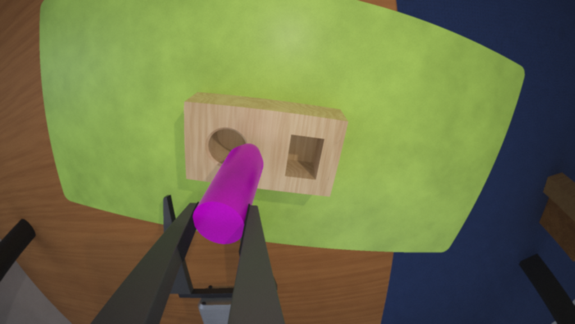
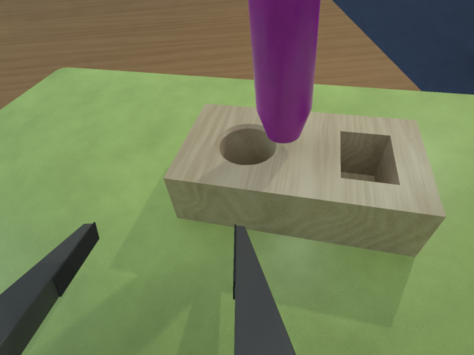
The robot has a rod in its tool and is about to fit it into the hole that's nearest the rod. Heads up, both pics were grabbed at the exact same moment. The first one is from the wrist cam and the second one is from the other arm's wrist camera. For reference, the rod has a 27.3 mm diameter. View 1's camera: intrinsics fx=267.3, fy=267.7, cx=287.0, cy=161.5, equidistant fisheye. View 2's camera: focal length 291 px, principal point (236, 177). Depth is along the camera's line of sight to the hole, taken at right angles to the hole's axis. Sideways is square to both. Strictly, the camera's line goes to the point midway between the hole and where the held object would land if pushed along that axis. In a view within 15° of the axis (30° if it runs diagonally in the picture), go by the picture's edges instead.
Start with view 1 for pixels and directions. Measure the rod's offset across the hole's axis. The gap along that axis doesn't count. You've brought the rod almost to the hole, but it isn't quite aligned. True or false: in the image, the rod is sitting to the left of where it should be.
False

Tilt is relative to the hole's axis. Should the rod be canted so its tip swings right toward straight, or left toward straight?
Left

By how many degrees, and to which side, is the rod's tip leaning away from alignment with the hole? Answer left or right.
3 degrees, right

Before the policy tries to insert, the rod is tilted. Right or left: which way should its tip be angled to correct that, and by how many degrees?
Left, 3 degrees
